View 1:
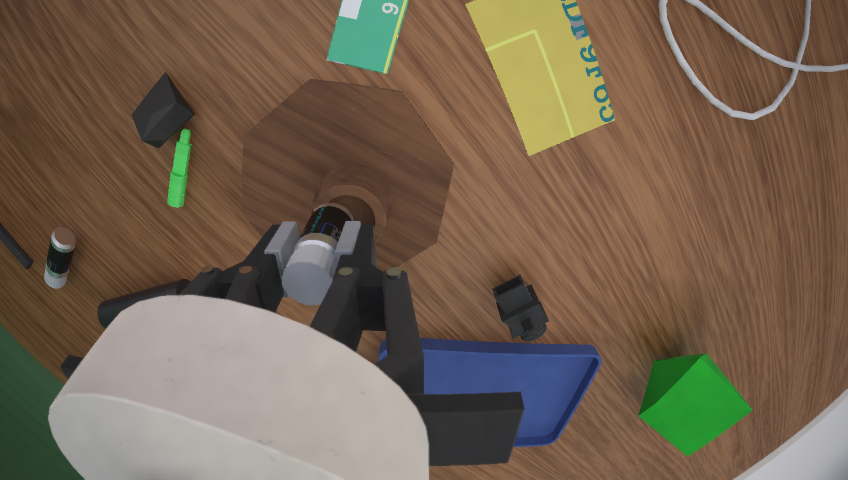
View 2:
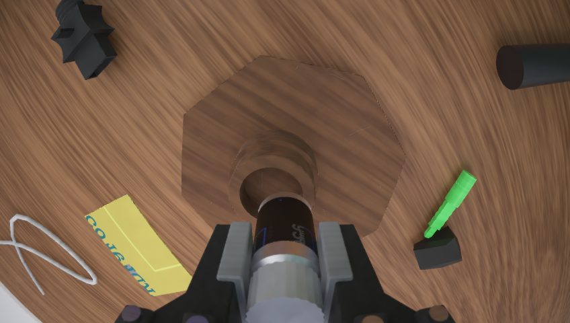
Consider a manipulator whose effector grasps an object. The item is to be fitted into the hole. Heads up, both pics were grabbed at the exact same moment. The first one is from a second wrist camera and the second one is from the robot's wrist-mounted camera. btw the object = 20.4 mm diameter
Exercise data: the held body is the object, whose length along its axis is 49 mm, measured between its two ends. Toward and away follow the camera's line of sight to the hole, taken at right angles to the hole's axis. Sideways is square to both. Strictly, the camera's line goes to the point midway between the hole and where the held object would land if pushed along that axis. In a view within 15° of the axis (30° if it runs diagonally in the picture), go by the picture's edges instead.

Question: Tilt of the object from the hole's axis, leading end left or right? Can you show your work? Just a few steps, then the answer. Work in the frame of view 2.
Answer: Leading end at (285, 212)
30 mm back along its center line: (285, 267)
If it were straight, that would be at (280, 268)
The difference has a component of 4.1 px right
At about 3.37 px/mm, that's 4.1 / 3.37 = 1.2 mm
Its rear end leans asin(1.2 / 30) = 2° that way, so its leading end points left
Final answer: Left
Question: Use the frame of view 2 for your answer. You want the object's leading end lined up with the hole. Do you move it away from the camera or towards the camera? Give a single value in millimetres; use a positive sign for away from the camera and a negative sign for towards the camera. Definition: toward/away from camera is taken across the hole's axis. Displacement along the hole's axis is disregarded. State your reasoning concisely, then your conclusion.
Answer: View 2: leading end at (285, 212), hole at (271, 196)
View 1: leading end at (333, 221), hole at (348, 220)
Let g be the gap along the axis, d the offset away from view 2's camera, and s the offset to the right in view 2
s ≈ 6.1 mm
In view 2 it looks 5.0 mm out along the axis: 0.53 g + 0.85 d - 0.04 s = 5.0
In view 1 it looks 2.2 mm out along the axis: 0.45 g - 0.87 d + 0.19 s = 2.2
Solving: g = 6.5 mm, d = 2.1 mm
Final answer: -2.1
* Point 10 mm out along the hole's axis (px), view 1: (345, 230)
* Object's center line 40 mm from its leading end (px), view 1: (313, 269)
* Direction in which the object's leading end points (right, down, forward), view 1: [0.00, -0.49, 0.87]
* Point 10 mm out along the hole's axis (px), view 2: (268, 210)
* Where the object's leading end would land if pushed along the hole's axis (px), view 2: (285, 203)
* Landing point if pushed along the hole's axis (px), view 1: (335, 215)
